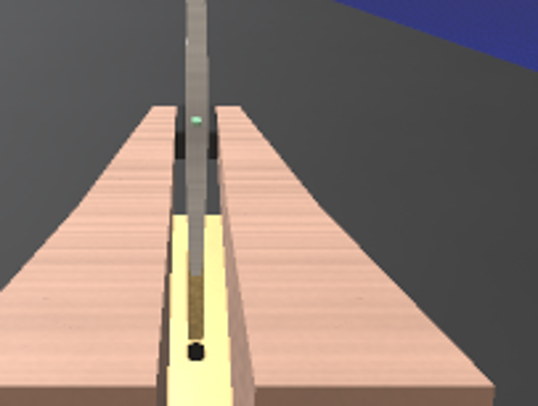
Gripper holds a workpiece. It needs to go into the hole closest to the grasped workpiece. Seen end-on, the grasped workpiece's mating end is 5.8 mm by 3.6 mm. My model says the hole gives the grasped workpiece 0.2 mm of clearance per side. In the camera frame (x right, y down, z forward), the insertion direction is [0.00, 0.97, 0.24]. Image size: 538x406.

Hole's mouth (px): [195, 351]
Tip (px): [195, 332]
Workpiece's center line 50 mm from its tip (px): [196, 115]
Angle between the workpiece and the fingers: 90°
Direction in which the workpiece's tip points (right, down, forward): [0.00, 0.97, 0.24]
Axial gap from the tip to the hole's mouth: 4.8 mm
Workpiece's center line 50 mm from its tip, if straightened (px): [195, 115]
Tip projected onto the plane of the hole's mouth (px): [195, 352]

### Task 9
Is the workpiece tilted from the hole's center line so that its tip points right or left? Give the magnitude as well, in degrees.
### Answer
0°

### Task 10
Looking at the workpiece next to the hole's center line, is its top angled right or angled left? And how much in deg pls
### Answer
0°

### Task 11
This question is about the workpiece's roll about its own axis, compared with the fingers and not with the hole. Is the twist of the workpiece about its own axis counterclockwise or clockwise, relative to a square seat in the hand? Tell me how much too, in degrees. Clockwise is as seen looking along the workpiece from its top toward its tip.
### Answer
Can't tell exactly from this view: somewhere between 27° clockwise and 9° counterclockwise. I'd look again from closer, or from another side.

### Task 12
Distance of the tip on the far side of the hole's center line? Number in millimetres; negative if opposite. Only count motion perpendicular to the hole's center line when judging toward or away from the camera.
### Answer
-0.1

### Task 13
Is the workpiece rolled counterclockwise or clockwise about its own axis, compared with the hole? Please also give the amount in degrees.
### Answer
Hard to tell from this view: somewhere between 16° clockwise and 20° counterclockwise. I'd look again from closer, or from another side.
